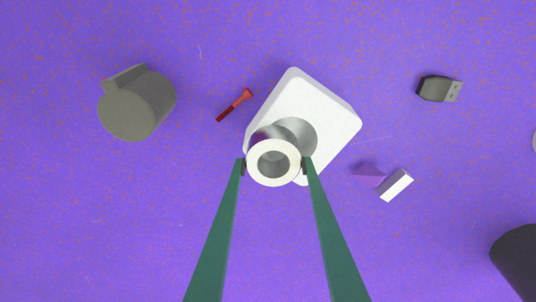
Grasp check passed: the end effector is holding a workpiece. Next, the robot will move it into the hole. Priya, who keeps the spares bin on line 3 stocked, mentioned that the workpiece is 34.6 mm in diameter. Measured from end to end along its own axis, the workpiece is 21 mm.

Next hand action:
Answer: Shift the workpiece 11.8 mm right and 3.4 mm to the near side. Then push it straight in.
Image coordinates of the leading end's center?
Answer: (272, 148)
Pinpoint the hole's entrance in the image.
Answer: (290, 142)
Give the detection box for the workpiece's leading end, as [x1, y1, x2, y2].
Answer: [247, 124, 298, 169]
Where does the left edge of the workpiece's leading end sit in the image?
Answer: (247, 150)
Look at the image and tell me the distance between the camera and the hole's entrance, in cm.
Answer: 18.1 cm
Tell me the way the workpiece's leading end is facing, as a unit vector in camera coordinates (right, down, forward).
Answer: [0.00, -0.50, 0.87]
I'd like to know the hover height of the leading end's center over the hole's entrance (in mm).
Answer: 0.3 mm
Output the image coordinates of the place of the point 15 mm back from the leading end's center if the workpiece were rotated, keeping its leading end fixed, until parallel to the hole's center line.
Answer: (273, 160)
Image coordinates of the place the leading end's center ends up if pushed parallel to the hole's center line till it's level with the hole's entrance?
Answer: (272, 148)
